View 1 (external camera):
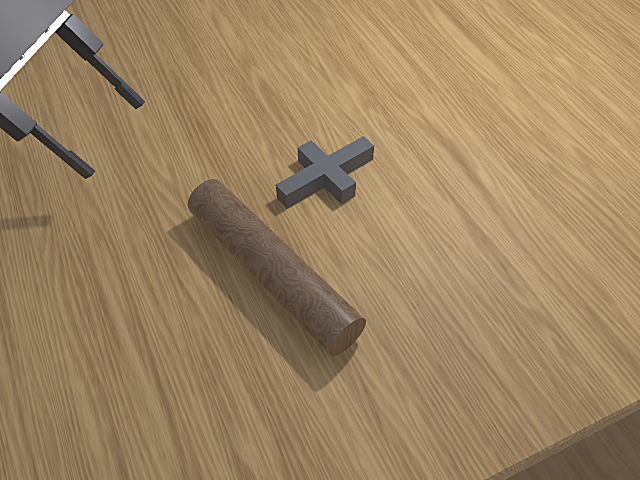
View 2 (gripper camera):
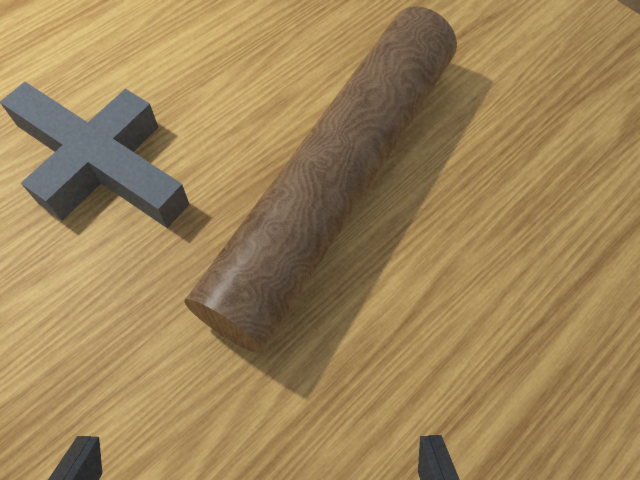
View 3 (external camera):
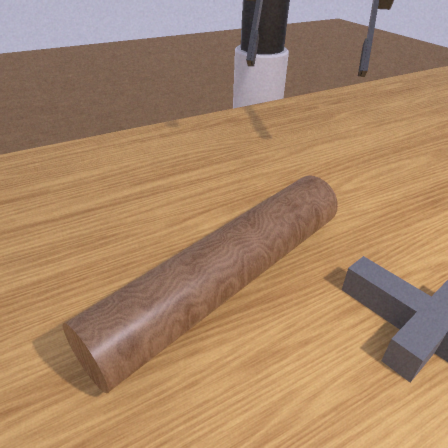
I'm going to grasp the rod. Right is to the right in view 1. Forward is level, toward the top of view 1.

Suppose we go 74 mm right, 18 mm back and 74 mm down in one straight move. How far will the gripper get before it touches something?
All the way
